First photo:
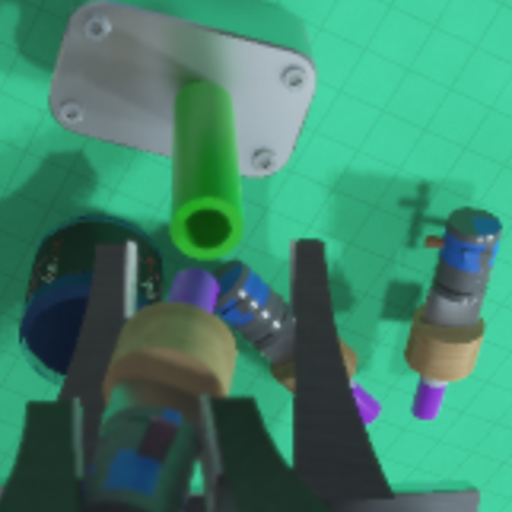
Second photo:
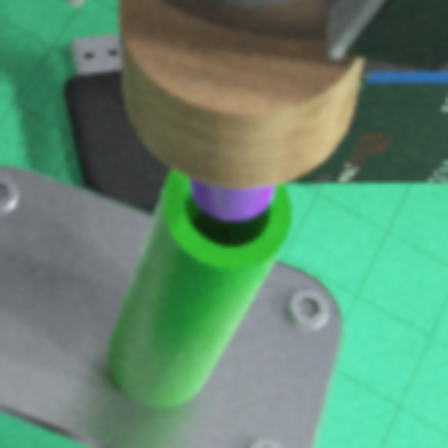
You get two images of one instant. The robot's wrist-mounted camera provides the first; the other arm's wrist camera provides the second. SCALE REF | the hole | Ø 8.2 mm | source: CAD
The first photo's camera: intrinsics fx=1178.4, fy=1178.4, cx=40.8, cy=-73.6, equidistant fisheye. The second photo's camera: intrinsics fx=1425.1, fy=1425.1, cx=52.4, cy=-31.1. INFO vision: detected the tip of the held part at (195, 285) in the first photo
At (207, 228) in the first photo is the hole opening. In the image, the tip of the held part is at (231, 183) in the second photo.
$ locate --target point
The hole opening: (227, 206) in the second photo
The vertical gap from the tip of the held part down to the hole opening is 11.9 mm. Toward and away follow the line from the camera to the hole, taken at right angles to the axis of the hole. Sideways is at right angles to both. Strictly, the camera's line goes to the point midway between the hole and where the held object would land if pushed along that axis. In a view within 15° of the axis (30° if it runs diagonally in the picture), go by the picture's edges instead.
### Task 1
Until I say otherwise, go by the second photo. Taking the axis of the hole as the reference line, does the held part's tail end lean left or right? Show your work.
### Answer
Tip at (231, 183)
20 mm back along its center line: (239, 63)
If it were straight, that would be at (282, 70)
The difference has a component of 41.9 px left
At about 13.76 px/mm, that's 41.9 / 13.76 = 3.0 mm
Its tail end leans asin(3.0 / 20) = 9° that way, so its tip points right
Final answer: Left

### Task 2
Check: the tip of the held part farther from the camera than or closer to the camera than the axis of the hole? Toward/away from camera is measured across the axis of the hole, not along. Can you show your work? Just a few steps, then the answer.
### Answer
The second photo: tip at (231, 183), hole at (227, 206)
The first photo: tip at (195, 285), hole at (207, 228)
Let g be the gap along the axis, d the offset away from the second photo's camera, and s the offset to the right in the second photo
s ≈ -0.5 mm
In the second photo it looks 1.9 mm out along the axis: 0.44 g + 0.9 d = 1.9
In the first photo it looks 9.1 mm out along the axis: 0.54 g - 0.76 d + 0.35 s = 9.1
Solving: g = 11.9 mm, d = -3.7 mm
Final answer: Closer

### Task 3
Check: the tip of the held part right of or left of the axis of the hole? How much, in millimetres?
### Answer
Left, 0.5 mm
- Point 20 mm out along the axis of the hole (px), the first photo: (208, 299)
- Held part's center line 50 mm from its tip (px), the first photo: (131, 503)
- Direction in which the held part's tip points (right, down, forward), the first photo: [0.27, -0.29, 0.92]
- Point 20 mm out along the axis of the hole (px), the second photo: (272, 108)
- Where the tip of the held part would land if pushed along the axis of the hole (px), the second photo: (207, 236)
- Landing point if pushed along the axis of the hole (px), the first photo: (195, 244)
